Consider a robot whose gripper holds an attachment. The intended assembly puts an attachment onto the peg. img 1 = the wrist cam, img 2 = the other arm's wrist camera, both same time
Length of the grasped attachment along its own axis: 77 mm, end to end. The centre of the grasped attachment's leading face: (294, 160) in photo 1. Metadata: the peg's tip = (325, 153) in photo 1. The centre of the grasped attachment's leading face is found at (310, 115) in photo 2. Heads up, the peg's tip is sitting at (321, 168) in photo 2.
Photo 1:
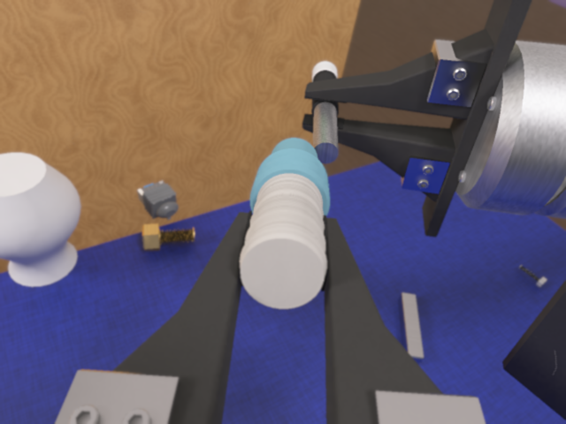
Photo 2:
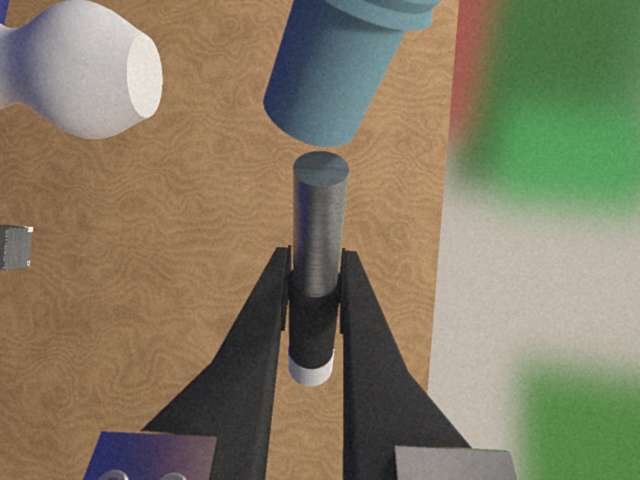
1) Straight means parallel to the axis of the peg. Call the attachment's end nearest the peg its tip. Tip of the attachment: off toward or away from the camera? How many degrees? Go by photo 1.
Away, 17°

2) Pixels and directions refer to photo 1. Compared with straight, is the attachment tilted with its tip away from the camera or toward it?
It's tilted with its tip away from the camera.

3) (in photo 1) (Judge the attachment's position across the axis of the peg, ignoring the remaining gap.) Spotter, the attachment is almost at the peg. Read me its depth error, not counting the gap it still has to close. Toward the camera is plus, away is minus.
-1.9 mm

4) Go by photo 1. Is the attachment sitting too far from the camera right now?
Yes

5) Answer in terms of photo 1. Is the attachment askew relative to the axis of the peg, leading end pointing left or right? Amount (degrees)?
Left, 1°

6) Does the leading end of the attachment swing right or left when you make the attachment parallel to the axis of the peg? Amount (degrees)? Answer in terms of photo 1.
Right, 1°
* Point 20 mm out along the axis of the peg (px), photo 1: (325, 186)
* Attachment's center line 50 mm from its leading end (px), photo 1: (288, 218)
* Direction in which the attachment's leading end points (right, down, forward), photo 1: [0.06, -0.42, 0.91]
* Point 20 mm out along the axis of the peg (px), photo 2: (327, 55)
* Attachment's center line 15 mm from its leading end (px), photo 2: (340, 39)
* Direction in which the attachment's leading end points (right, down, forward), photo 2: [-0.34, 0.63, 0.70]
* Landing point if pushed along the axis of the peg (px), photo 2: (309, 128)
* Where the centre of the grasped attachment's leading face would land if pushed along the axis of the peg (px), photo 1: (294, 156)
